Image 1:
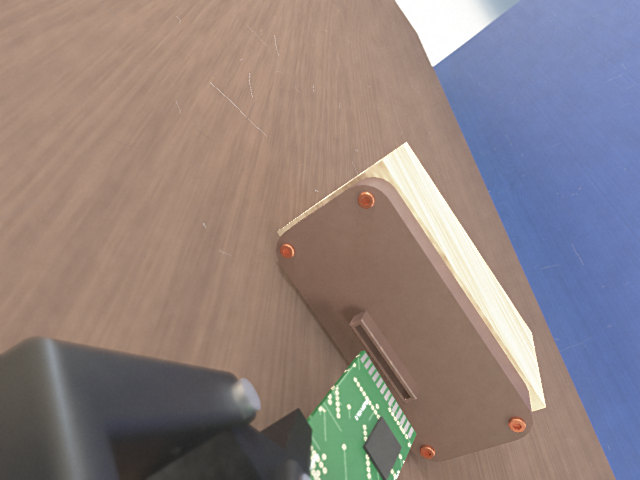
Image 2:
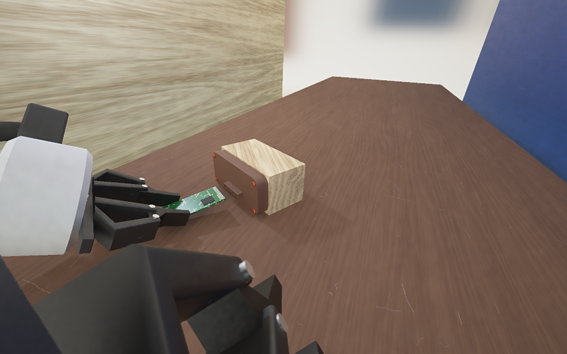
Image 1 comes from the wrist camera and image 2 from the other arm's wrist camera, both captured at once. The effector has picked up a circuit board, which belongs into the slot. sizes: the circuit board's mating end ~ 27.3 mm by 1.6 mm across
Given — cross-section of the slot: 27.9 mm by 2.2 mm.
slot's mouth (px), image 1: [382, 362]
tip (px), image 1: [388, 392]
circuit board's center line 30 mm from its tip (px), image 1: [341, 471]
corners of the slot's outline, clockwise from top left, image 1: [354, 327], [360, 324], [410, 397], [404, 399]
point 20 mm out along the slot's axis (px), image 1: [367, 404]
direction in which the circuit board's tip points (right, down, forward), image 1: [0.47, -0.29, 0.83]
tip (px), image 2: [220, 192]
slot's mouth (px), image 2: [230, 190]
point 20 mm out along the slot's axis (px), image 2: [213, 196]
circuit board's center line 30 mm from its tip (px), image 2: [191, 204]
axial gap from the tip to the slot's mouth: 12.7 mm
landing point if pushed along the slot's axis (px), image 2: [231, 188]
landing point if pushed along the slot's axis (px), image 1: [396, 366]
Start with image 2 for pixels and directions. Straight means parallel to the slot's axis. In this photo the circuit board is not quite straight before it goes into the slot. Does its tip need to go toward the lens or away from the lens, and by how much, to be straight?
Away from the lens, 8°
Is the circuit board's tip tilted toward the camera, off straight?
Yes.
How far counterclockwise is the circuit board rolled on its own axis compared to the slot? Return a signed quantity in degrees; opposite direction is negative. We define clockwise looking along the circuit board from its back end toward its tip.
0
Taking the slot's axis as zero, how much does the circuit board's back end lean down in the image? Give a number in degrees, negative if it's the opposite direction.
3
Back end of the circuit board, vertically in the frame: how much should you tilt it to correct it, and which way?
3°, up
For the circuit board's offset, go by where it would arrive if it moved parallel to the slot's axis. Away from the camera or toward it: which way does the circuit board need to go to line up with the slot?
away
